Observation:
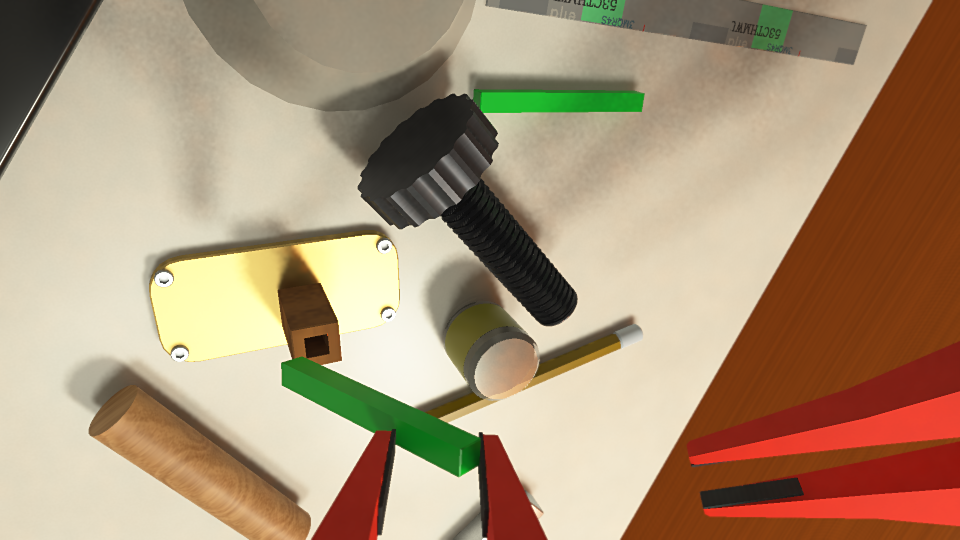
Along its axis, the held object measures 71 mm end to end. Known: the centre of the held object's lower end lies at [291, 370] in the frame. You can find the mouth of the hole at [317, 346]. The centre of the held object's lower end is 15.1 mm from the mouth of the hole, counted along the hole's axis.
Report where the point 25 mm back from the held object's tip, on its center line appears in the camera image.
[344, 396]

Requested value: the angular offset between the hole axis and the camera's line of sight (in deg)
31.2

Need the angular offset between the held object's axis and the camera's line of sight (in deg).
39.9

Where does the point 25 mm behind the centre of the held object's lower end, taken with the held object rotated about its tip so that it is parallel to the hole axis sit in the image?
[305, 418]

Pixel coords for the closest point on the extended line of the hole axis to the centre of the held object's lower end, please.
[326, 370]

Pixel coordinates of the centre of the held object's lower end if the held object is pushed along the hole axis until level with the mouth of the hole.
[284, 346]

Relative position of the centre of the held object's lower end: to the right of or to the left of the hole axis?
left

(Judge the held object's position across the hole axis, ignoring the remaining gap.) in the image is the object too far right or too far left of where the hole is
too far left

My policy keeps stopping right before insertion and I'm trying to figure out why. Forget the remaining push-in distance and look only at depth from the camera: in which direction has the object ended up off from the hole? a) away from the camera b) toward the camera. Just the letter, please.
b

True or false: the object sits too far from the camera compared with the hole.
False

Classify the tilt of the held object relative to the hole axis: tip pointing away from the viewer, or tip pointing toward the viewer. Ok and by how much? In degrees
0.8 degrees away

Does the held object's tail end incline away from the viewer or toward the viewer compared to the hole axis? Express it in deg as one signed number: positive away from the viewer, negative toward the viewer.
-0.8

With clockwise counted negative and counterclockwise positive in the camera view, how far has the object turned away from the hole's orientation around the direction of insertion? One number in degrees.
-8.7°

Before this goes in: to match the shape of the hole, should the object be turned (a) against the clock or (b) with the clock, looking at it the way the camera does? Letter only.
a

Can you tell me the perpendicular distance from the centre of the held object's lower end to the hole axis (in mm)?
10.4

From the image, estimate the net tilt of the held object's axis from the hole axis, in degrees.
27.4
